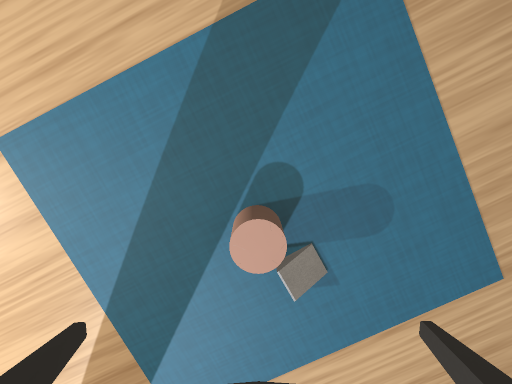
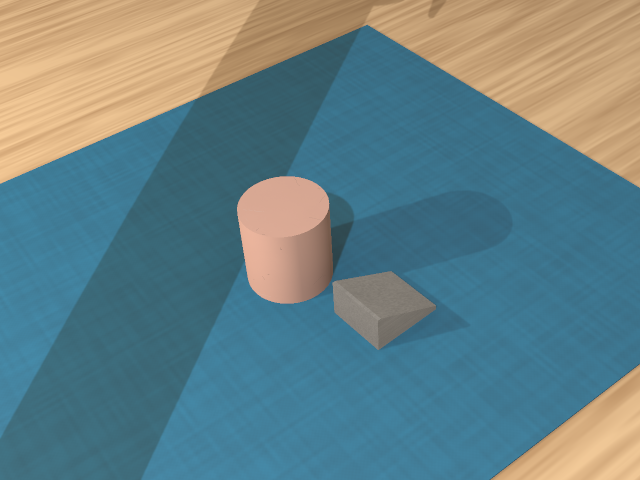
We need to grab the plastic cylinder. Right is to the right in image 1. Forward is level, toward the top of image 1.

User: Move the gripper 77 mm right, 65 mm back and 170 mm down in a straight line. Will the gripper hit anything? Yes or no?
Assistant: No
